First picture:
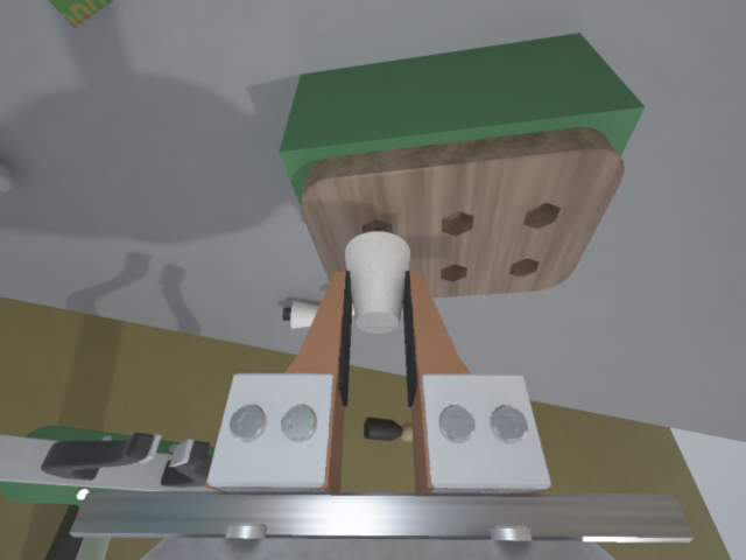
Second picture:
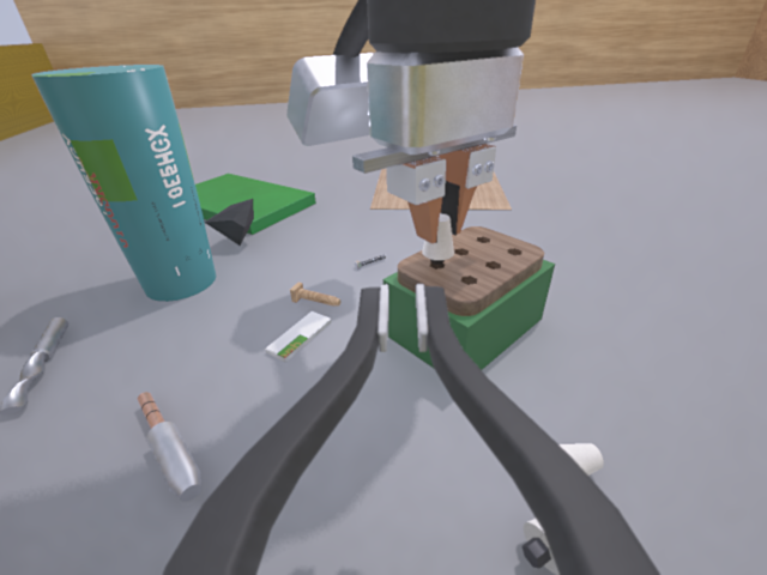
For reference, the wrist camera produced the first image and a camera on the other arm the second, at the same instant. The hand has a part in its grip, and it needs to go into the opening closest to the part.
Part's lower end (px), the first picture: [377, 238]
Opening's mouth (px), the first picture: [377, 231]
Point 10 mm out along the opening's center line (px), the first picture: [377, 259]
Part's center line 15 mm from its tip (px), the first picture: [377, 283]
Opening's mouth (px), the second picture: [437, 265]
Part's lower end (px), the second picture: [437, 261]
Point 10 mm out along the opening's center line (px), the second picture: [438, 249]
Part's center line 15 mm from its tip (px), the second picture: [438, 237]
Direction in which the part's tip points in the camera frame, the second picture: [0.03, 0.83, 0.56]
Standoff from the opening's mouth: 2.4 mm
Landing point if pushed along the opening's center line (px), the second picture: [437, 265]
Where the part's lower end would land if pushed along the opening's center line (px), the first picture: [377, 231]

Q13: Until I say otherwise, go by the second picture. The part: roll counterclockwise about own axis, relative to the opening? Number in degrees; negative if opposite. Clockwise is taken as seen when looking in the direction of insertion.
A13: -7

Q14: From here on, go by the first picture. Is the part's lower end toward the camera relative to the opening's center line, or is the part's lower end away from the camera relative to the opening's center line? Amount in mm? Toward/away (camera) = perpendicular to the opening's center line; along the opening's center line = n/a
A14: 0.2 mm away

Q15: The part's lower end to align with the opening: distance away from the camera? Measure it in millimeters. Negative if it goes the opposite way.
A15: -0.2
